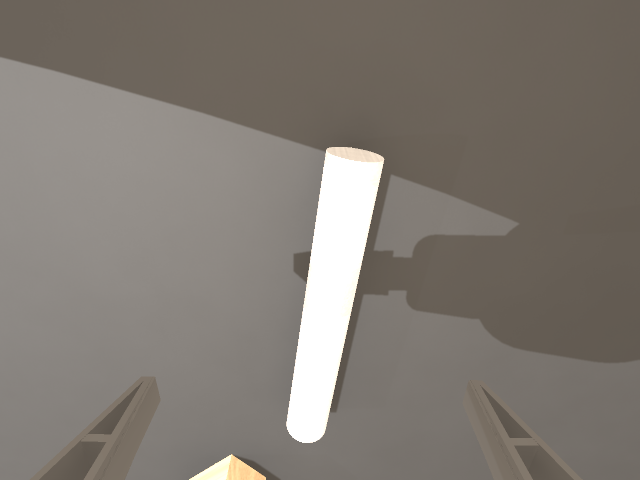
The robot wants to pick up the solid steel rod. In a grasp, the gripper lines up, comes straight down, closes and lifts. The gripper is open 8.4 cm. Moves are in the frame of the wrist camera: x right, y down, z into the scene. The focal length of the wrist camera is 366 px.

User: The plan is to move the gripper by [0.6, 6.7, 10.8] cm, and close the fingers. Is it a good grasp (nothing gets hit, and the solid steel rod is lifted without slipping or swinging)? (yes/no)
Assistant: no
